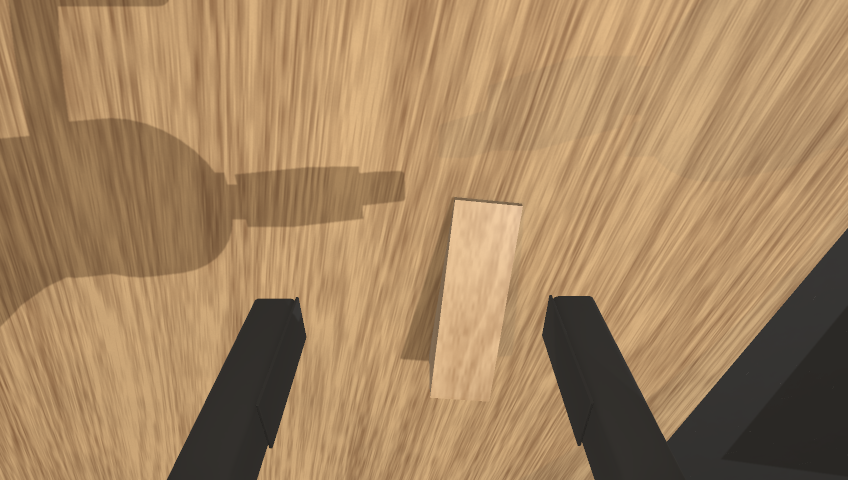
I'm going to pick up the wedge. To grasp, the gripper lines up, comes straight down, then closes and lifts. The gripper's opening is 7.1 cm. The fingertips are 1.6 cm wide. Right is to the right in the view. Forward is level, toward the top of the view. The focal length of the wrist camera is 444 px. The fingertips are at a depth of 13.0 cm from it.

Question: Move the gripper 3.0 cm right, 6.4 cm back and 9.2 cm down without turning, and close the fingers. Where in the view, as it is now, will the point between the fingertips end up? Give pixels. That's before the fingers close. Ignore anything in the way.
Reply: [478, 291]

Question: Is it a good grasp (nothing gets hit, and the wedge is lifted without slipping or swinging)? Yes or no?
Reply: Yes

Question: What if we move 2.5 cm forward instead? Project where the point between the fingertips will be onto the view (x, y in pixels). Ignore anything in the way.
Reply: [424, 244]

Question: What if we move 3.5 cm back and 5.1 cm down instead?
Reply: [423, 298]
